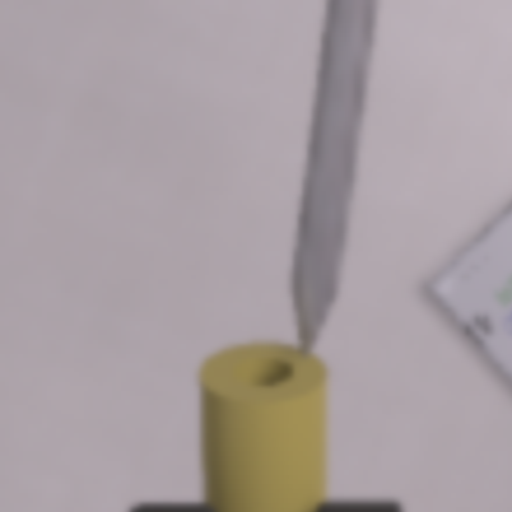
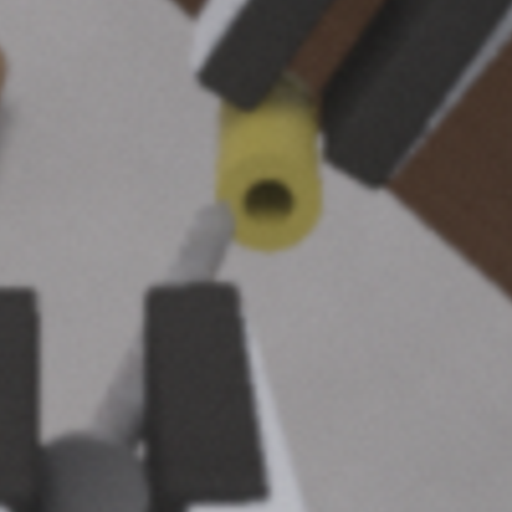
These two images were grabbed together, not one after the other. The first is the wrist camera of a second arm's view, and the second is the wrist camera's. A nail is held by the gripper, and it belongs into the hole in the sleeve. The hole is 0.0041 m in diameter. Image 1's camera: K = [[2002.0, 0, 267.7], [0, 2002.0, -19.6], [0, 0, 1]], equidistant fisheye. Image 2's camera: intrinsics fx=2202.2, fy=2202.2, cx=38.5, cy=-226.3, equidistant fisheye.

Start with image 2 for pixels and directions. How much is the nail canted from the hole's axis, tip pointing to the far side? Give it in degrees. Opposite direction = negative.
-1

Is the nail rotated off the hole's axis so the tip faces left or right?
right

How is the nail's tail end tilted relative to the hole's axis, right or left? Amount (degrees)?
left, 9°
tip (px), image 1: (305,356)
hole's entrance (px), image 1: (263,371)
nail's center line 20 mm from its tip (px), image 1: (343,70)
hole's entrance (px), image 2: (268,202)
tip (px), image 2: (226,202)
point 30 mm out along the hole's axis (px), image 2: (271,365)
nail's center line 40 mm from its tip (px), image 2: (115,433)
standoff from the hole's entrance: 0 mm
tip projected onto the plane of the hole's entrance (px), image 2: (226,201)
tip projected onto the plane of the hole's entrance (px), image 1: (305,358)

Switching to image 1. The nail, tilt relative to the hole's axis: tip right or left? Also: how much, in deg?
left, 7°

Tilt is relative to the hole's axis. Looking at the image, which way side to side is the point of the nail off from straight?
Left
